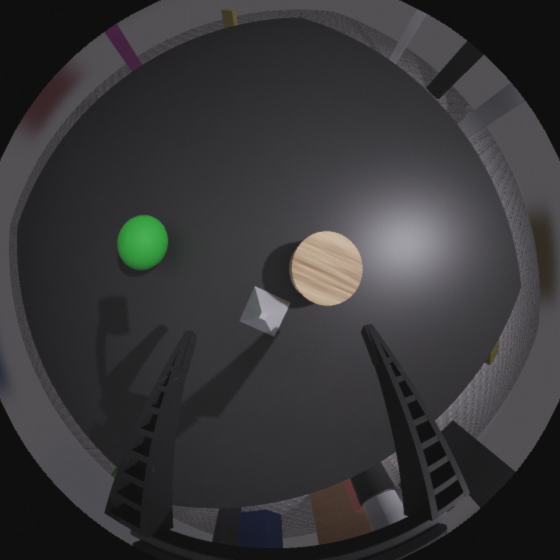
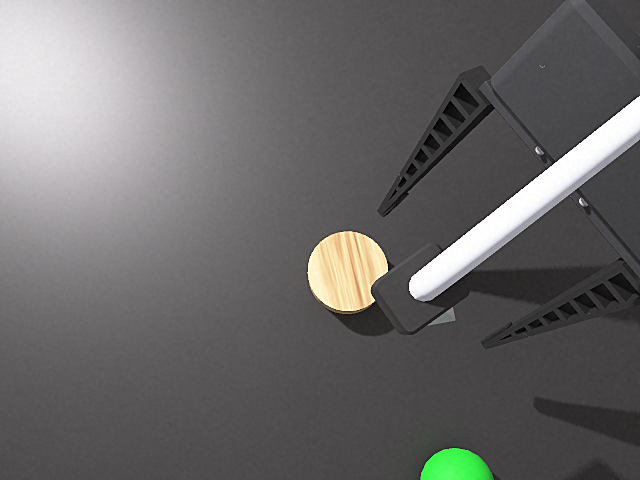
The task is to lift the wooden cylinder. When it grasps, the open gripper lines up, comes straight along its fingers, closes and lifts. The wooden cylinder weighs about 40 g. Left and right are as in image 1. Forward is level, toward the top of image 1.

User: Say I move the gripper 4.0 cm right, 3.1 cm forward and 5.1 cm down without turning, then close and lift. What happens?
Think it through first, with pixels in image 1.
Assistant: Open fingertips: (264, 280) and (376, 277)
Their height above the table: 1.1 cm
Way in: clear.
The fingers overlap it by 2.1 cm from their tips.
Width at the pads: 5.5 cm
Once gripped, the pads press on it about 10° from head-on.
Weight: about 40 g
Center of mass: (324, 268)
The pads can hold that.
Answer: It's held firmly, and lifts cleanly.

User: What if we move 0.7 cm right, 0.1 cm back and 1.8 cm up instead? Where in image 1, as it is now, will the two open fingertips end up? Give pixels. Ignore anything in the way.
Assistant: (195, 346) and (386, 336)

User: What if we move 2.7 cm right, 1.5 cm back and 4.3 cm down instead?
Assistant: (248, 337) and (366, 329)

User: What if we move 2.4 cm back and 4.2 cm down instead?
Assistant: (217, 345) and (338, 341)

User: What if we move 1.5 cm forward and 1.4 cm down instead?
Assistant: (202, 307) and (354, 302)
